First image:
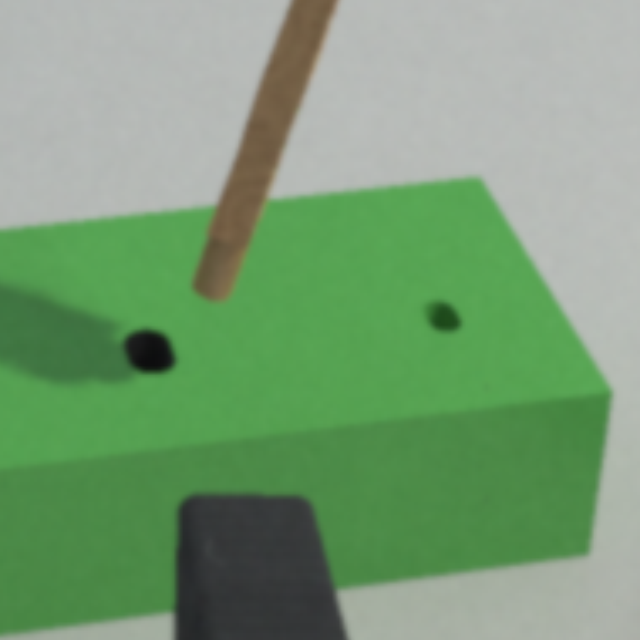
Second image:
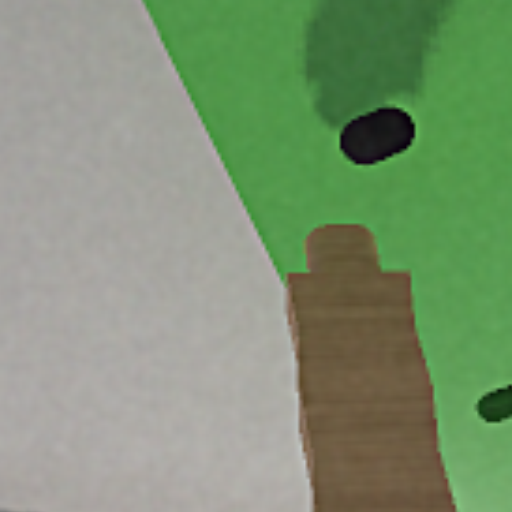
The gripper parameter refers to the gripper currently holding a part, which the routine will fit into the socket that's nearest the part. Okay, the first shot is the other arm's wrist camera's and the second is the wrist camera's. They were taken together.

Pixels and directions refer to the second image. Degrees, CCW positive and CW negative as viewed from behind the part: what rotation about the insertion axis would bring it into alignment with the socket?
26°
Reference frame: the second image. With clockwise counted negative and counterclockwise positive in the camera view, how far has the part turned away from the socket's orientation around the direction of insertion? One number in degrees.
-26°
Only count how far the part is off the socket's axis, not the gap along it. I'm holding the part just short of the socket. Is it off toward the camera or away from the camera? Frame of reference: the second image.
It's off away from the camera.
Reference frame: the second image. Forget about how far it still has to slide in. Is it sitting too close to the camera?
No
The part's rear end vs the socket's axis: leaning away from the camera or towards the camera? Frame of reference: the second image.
away
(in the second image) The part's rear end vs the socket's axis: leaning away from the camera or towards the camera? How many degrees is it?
away, 13°
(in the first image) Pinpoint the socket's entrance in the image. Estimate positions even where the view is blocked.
(149,351)
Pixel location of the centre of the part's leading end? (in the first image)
(212,285)
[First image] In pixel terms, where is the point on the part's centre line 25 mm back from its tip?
(297,51)
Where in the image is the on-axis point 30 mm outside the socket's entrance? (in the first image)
(152,87)
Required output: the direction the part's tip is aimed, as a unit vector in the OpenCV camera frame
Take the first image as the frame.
[-0.27, 0.87, 0.41]
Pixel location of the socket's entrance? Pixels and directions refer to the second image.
(377,136)
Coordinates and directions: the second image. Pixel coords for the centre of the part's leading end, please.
(339,241)
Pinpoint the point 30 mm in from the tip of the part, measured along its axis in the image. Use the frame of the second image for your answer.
(374,462)
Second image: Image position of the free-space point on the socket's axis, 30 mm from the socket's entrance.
(358,245)
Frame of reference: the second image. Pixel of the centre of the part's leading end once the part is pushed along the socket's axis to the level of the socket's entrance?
(347,202)
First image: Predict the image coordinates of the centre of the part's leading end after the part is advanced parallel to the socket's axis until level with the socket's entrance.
(209,378)
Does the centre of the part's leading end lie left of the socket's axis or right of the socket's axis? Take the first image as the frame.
right
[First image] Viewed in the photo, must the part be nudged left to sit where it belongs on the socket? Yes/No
Yes
